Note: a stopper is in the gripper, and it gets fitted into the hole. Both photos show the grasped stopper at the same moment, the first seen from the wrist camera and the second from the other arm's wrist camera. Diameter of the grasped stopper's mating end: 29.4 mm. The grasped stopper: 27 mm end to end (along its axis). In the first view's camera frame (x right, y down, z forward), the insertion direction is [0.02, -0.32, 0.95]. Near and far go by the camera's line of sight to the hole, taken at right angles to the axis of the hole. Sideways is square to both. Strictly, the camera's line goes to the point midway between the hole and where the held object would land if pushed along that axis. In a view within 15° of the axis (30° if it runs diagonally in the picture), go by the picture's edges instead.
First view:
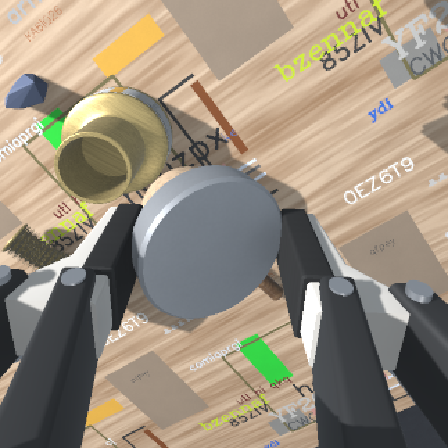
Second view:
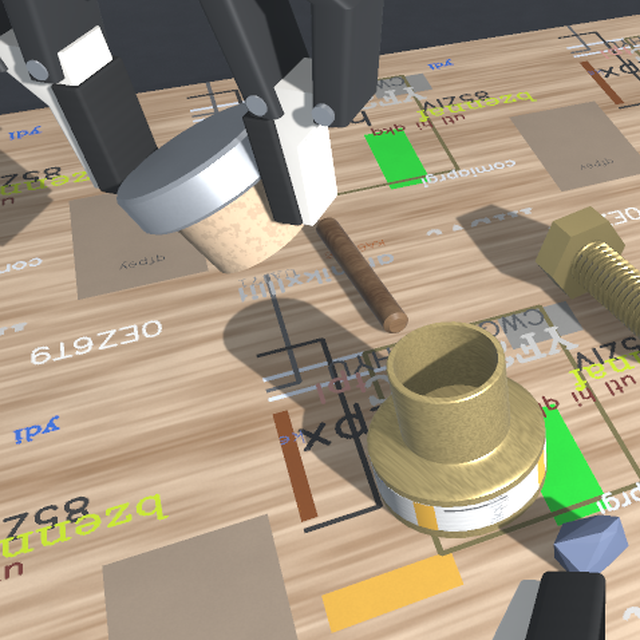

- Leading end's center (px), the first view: (182, 206)
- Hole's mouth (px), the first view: (92, 169)
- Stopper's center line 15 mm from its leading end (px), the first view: (200, 228)
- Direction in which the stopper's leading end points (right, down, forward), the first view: [-0.42, -0.28, 0.86]
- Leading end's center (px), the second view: (263, 239)
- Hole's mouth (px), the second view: (446, 360)
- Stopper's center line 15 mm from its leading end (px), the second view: (223, 191)
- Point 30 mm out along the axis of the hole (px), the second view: (433, 280)
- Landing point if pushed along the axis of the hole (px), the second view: (298, 344)
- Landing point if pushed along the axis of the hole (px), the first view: (192, 162)
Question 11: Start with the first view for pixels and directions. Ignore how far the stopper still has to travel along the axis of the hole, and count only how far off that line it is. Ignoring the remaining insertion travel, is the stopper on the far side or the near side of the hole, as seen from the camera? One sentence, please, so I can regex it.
It is on the near side.
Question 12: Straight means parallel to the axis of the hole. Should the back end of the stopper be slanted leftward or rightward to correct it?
It should be slanted leftward.
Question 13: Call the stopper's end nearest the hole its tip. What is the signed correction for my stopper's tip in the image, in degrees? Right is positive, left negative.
22°
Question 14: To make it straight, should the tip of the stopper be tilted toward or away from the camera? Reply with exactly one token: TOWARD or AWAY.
TOWARD
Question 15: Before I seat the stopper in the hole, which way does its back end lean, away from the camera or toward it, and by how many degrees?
Toward the camera, by 15 degrees.
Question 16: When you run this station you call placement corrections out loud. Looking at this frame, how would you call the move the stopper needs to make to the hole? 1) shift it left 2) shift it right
1
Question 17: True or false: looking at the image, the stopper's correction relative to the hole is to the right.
False
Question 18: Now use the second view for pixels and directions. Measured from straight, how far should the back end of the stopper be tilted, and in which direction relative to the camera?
13°, toward the camera
